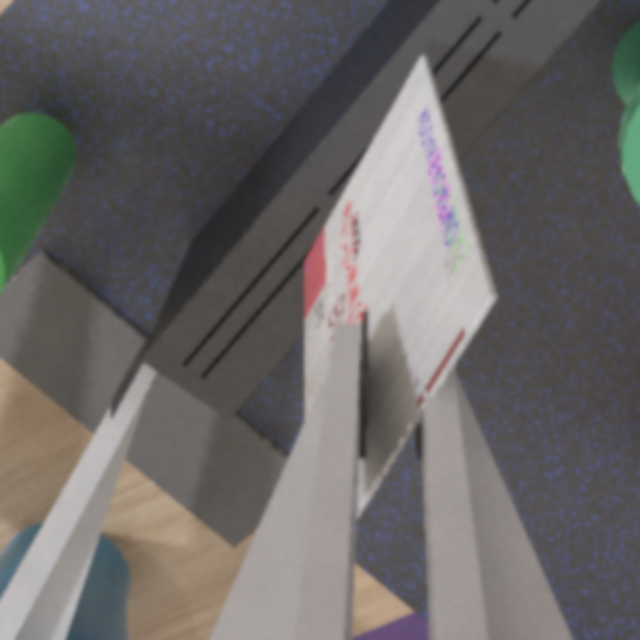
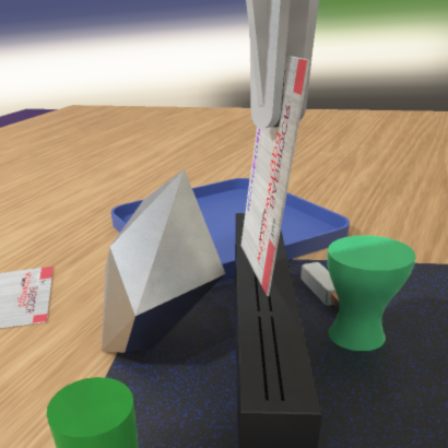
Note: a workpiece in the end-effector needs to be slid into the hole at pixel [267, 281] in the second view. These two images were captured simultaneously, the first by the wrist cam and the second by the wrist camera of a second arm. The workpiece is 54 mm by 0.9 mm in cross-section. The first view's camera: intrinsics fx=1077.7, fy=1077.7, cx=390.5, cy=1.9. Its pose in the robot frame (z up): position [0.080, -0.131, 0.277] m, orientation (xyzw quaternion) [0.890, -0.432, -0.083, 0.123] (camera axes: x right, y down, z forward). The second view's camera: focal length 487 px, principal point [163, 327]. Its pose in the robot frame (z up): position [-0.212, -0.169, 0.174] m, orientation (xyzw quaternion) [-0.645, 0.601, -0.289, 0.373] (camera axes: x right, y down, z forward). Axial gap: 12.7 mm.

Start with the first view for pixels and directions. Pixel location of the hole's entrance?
[422, 122]
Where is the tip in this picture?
[363, 161]
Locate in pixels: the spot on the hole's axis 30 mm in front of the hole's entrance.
[419, 184]
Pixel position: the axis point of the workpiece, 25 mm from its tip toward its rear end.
[370, 221]
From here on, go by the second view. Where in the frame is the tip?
[253, 268]
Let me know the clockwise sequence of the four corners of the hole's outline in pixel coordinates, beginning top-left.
[262, 258], [265, 258], [272, 309], [269, 309]
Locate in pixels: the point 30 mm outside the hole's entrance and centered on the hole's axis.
[270, 223]
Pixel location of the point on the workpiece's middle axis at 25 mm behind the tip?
[261, 215]
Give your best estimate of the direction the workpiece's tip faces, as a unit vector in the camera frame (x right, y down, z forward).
[-0.04, 0.85, 0.53]
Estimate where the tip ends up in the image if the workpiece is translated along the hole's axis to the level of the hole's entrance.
[252, 292]
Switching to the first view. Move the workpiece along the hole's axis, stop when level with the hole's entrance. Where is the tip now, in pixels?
[367, 136]
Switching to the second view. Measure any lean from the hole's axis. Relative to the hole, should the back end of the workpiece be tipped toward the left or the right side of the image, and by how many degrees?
Toward the left side, 6 degrees
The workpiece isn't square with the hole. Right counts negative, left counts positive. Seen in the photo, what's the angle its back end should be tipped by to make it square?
6°
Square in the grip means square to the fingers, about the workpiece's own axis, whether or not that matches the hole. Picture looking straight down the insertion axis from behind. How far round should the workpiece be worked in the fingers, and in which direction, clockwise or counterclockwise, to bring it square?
28° counterclockwise
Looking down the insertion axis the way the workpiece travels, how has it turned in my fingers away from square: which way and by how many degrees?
Clockwise, 28 degrees
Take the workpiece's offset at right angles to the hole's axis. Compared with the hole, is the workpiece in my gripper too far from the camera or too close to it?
It's too close to the camera.
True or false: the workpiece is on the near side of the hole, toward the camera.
True
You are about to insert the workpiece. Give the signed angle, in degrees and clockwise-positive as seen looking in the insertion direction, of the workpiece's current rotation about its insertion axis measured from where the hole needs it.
-10°
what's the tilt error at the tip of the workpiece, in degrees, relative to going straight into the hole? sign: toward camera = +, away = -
+3°
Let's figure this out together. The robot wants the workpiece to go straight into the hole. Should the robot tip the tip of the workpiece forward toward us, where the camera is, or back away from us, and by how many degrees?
Back away from us, 3 degrees.
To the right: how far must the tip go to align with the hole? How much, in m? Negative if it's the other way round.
0.0067
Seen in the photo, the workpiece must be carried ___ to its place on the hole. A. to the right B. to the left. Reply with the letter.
A
